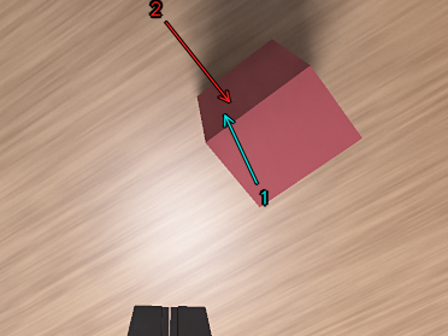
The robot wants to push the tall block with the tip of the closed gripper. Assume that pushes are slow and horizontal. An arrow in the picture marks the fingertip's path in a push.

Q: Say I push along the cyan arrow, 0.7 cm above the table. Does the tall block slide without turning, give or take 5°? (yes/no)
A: no
